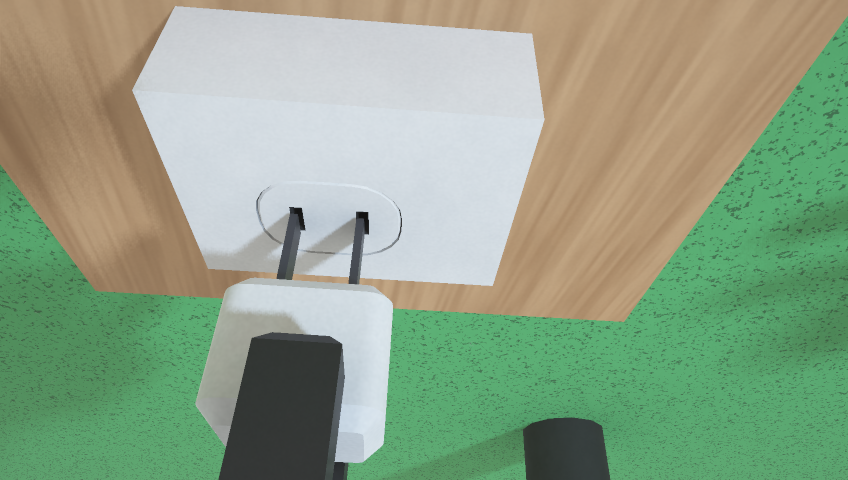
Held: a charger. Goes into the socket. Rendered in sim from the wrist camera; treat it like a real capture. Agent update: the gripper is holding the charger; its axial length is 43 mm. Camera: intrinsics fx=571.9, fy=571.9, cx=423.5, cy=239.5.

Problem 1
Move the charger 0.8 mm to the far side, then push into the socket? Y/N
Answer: No. That move goes the wrong way. Shift the charger 0.8 mm to the near side. Then guide it straight in.

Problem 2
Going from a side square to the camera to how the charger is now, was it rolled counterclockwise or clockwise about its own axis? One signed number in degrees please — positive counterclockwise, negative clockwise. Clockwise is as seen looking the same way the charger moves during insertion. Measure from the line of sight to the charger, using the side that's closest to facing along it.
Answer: +8.5

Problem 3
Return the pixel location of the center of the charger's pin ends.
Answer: (328, 224)

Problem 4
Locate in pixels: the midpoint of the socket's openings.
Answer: (330, 221)

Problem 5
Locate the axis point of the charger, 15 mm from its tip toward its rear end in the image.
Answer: (317, 290)

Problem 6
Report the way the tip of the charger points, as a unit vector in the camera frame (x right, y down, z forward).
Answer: [0.03, -0.81, 0.58]

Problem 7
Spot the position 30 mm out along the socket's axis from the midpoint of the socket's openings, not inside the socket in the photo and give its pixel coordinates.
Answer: (307, 363)

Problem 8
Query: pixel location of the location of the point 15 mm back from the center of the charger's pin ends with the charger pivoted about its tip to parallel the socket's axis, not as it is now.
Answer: (317, 289)

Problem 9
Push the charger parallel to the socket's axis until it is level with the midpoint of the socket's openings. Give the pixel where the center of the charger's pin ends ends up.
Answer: (328, 223)
